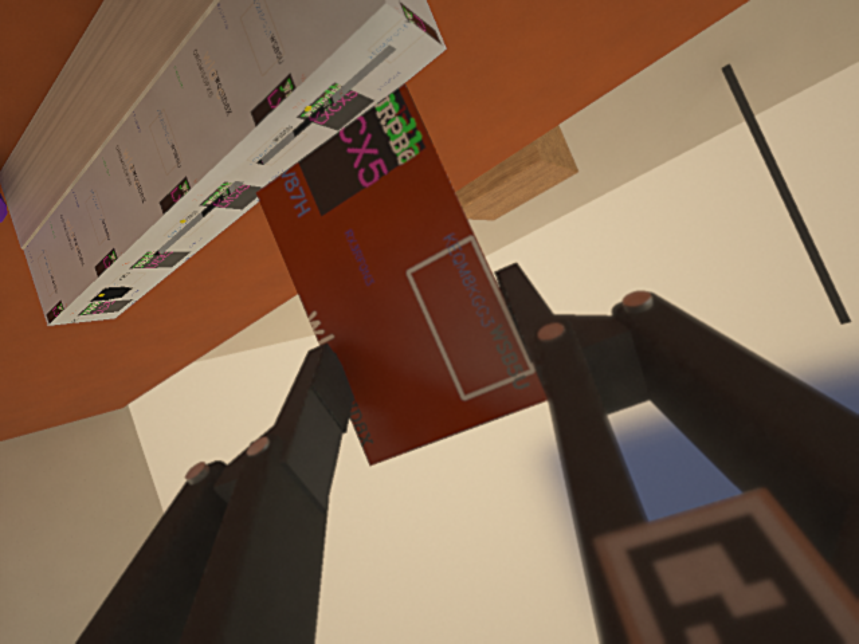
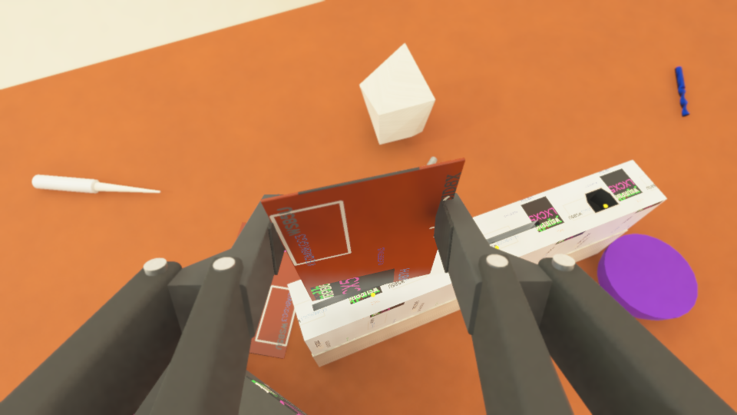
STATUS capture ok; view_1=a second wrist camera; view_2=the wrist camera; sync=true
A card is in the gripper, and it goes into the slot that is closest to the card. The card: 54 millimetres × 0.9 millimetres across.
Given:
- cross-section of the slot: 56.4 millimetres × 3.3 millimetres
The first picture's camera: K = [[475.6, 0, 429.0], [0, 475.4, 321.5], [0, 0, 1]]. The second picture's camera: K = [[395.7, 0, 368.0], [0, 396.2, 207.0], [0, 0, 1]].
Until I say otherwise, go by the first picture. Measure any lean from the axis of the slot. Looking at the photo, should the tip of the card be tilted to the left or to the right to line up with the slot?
To the right.
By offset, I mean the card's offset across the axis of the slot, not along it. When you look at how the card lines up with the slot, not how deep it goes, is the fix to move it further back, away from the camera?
Yes
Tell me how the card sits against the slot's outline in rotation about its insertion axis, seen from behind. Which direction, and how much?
Clockwise, 9 degrees
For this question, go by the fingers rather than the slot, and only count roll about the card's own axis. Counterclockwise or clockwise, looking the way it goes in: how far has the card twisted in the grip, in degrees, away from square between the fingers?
counterclockwise, 12 degrees
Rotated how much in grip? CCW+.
+12°
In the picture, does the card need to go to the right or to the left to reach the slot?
It needs to go to the right.
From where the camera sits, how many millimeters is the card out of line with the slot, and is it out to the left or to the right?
1.5 mm, to the left
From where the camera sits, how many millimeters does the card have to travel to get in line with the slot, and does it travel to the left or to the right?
1.5 mm, to the right
